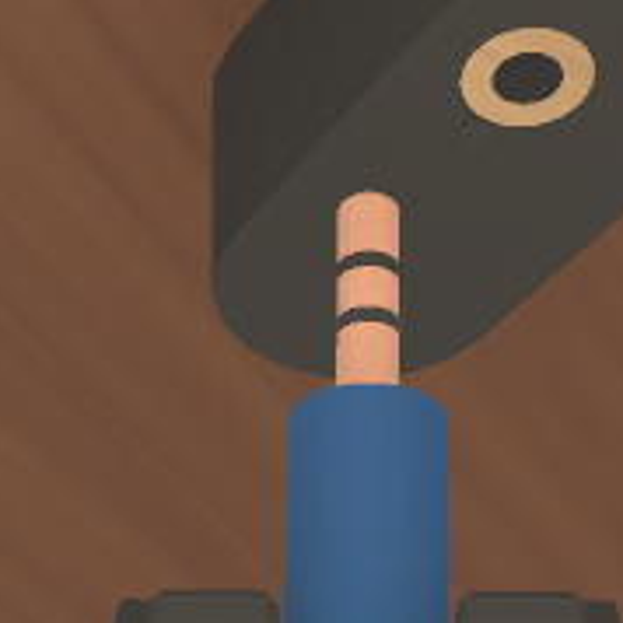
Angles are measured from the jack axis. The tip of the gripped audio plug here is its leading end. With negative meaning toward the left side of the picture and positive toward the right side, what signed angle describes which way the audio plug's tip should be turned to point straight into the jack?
-2.9°

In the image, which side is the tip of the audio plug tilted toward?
Right

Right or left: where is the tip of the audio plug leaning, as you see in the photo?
right

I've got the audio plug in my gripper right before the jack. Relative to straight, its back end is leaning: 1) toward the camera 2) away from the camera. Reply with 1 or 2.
2

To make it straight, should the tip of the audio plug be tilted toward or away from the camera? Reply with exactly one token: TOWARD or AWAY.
AWAY

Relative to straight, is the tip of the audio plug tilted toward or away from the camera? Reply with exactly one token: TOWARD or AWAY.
TOWARD

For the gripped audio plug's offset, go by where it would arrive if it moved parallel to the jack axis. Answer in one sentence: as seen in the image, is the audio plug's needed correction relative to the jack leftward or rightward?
Its needed correction is rightward.

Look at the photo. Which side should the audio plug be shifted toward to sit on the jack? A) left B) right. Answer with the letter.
B
